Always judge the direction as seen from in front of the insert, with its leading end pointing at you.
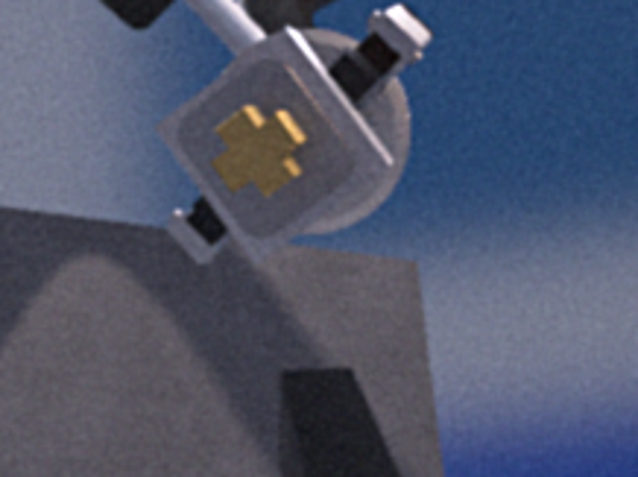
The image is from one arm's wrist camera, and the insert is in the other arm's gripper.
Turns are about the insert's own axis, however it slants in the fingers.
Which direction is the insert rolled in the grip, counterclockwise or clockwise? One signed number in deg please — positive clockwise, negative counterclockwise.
8
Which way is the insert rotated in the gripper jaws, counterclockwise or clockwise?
Clockwise
